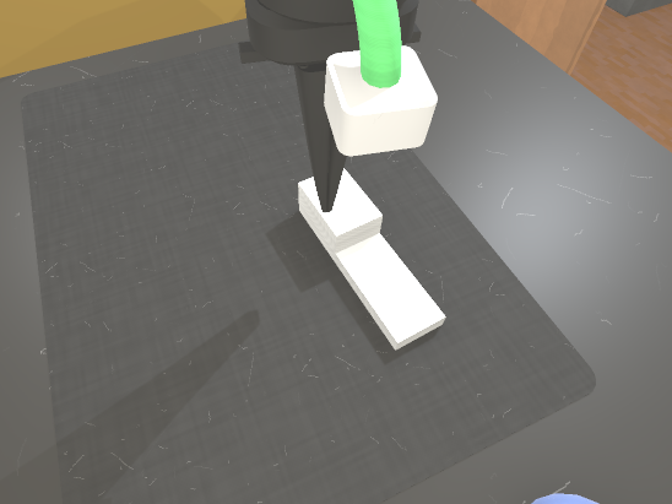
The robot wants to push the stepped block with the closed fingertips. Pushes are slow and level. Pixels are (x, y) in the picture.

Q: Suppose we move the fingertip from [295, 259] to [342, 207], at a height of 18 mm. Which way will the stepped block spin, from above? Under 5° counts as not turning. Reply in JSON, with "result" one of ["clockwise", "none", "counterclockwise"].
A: {"result": "clockwise"}
